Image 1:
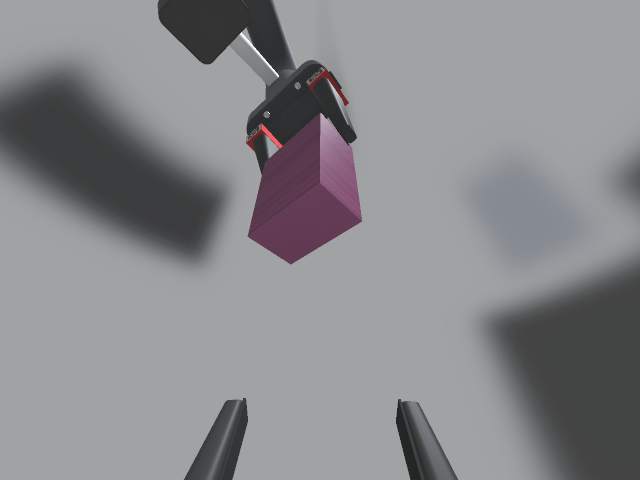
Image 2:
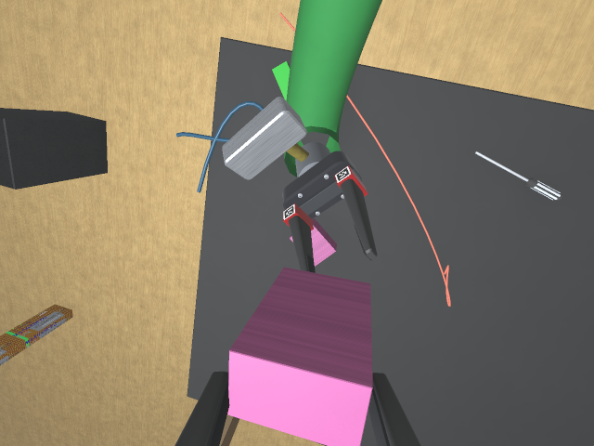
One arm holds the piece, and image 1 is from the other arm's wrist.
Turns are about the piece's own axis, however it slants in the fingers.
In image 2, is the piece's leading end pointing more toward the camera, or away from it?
away
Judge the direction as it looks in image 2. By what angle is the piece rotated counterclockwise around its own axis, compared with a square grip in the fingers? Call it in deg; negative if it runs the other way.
-5
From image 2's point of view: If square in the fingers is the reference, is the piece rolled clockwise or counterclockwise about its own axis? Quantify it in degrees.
5° clockwise
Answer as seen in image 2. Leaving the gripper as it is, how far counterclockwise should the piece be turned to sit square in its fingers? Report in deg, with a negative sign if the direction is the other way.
5
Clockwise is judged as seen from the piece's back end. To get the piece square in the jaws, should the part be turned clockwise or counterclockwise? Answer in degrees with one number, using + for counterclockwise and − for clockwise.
5
